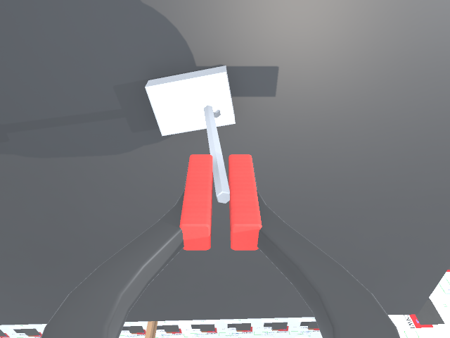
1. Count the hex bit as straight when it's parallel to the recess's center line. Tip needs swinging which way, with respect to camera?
Toward the camera.
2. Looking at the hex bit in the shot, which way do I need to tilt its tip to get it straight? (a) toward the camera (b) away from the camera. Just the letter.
a
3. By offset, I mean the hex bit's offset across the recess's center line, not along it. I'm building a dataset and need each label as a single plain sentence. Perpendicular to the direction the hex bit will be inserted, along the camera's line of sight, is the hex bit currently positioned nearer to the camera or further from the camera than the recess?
It is positioned nearer to the camera.
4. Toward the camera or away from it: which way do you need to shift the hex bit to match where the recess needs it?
Away
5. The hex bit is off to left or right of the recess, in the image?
Left
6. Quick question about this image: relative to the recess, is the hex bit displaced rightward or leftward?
It's displaced leftward.
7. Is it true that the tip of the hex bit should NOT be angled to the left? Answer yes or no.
yes
